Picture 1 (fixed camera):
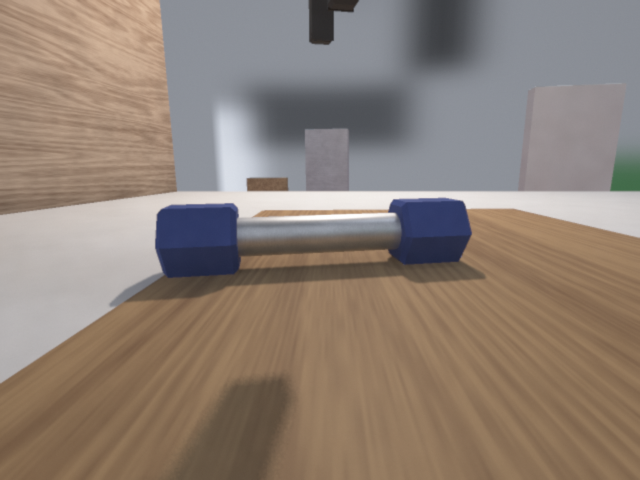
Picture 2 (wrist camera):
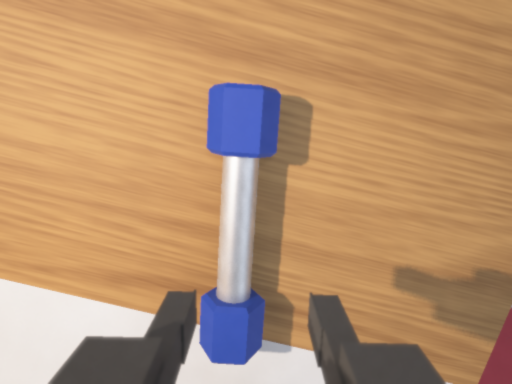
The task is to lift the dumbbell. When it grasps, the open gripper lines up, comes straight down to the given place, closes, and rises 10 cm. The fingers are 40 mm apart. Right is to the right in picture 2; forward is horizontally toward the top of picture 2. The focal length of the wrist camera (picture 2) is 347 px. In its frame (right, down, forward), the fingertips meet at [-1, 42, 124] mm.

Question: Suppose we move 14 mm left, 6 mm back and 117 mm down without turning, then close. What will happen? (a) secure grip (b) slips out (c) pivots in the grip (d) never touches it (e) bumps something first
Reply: a

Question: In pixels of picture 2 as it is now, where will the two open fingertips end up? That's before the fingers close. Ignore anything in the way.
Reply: [204, 227] and [262, 228]

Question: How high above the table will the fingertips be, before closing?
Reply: 19 mm

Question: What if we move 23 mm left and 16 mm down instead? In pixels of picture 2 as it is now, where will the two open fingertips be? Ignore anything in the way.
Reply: [146, 286] and [245, 288]

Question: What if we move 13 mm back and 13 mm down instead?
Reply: [203, 319] and [302, 321]

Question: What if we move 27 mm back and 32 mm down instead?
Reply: [210, 324] and [296, 327]

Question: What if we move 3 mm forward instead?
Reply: [196, 298] and [308, 301]
